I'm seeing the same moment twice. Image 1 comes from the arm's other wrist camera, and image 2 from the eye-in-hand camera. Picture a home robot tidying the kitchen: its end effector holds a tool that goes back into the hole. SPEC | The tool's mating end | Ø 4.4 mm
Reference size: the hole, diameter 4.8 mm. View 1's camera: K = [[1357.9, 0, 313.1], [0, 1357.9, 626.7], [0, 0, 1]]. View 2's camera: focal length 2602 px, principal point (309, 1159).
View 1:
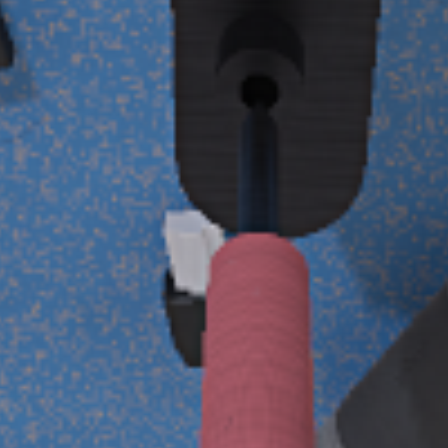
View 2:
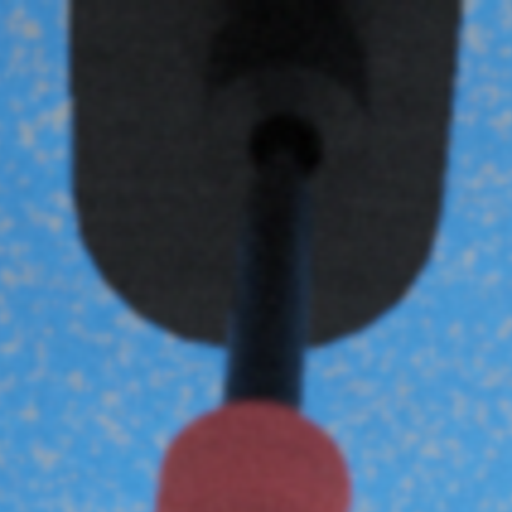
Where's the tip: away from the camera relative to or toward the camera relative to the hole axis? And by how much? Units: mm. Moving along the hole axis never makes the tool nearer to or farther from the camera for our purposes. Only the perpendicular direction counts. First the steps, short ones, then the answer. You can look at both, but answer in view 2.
View 2: tip at (283, 150), hole at (285, 149)
View 1: tip at (259, 102), hole at (259, 92)
Let g be the gap along the axis, d the offset away from view 2's camera, and s the offset to the right in view 2
s ≈ -0.1 mm
In view 2 it looks 0.1 mm out along the axis: 0.47 g + 0.88 d = 0.1
In view 1 it looks 1.1 mm out along the axis: 0.46 g - 0.89 d + 0.03 s = 1.1
Solving: g = 1.3 mm, d = -0.6 mm
=> 0.6 mm toward
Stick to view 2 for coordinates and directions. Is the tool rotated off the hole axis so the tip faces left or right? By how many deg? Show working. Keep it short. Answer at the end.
Tip at (283, 150)
30 mm back along its center line: (259, 434)
If it were straight, that would be at (272, 433)
The difference has a component of 13.4 px left
At about 18.8 px/mm, that's 13.4 / 18.8 = 0.7 mm
Its rear end leans asin(0.7 / 30) = 1° that way, so its tip points right
=> 1° right
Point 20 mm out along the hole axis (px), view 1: (254, 185)
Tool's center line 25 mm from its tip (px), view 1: (258, 222)
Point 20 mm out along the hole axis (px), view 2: (278, 327)
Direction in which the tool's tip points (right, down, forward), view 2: [0.04, -0.76, 0.65]
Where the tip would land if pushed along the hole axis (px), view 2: (284, 140)
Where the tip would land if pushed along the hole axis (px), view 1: (259, 97)
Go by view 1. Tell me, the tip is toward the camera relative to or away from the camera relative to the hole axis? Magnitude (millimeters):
0.6 mm away
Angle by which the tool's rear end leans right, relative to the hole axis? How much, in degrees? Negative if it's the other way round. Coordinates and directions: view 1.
1
